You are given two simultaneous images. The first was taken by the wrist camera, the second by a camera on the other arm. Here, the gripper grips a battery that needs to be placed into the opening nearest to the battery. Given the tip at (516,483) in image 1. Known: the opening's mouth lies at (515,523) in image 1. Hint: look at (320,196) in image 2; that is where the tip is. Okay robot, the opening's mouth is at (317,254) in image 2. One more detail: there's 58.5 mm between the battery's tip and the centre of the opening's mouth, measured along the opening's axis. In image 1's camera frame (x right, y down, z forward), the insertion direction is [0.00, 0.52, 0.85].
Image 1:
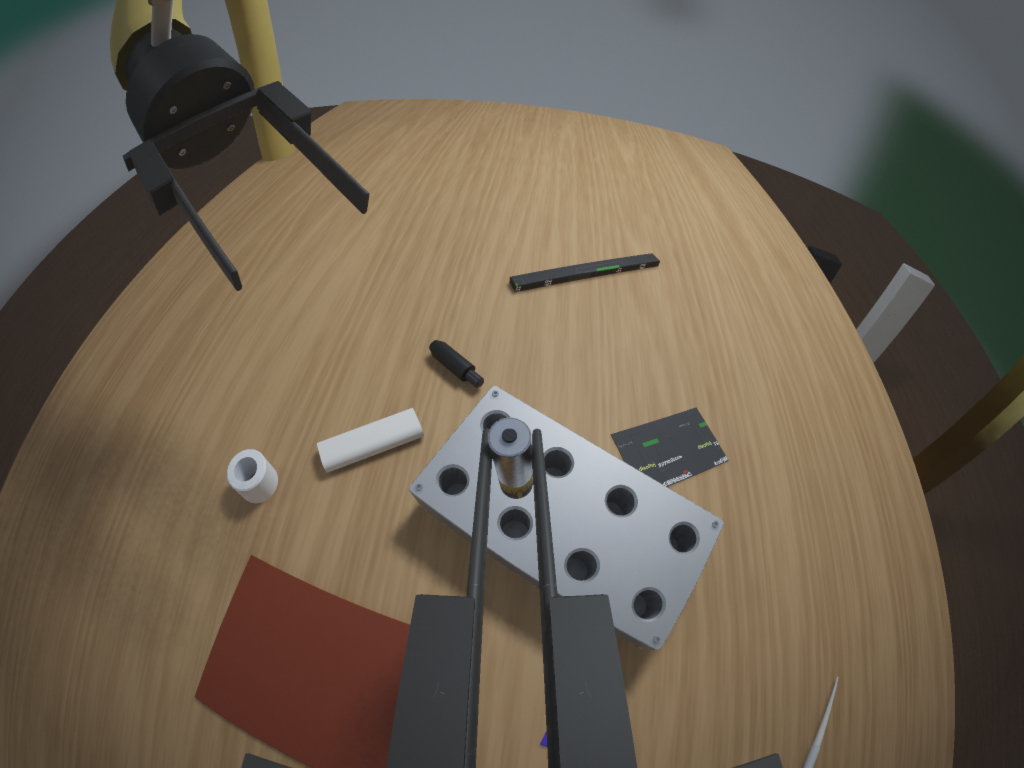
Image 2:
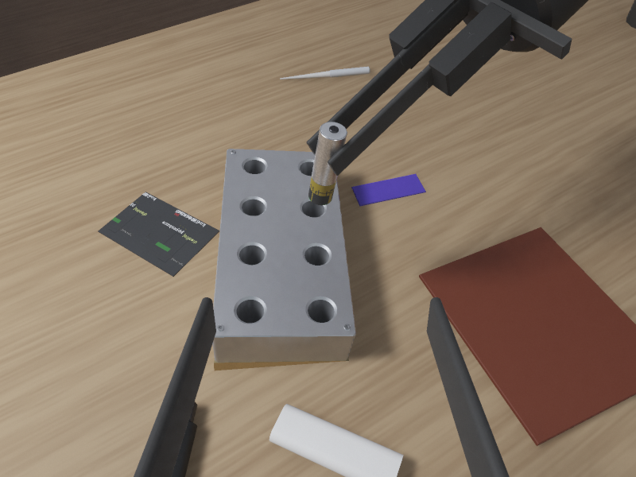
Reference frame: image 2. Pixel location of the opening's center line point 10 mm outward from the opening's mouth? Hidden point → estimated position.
(318,245)

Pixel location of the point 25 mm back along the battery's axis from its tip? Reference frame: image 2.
(326,166)

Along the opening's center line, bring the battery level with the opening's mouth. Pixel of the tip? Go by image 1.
(515,514)

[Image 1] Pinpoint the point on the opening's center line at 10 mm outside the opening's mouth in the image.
(515,519)

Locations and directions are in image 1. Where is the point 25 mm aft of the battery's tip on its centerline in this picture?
(513,463)

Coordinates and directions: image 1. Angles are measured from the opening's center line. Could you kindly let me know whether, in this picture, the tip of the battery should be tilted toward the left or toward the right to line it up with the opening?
The tip should be tilted toward the left.

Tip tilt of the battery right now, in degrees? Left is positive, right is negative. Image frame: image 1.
-3°

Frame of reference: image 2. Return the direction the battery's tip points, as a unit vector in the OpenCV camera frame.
[-0.14, 0.59, 0.79]

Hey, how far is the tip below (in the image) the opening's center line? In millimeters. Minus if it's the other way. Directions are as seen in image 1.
-4.8

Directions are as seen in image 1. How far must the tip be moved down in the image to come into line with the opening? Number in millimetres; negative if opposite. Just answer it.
4.8

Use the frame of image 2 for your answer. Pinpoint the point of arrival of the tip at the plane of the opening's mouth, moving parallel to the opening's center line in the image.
(311,257)

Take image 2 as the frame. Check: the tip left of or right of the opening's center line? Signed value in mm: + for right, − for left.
-3.6

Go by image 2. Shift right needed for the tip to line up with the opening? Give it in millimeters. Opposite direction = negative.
3.6
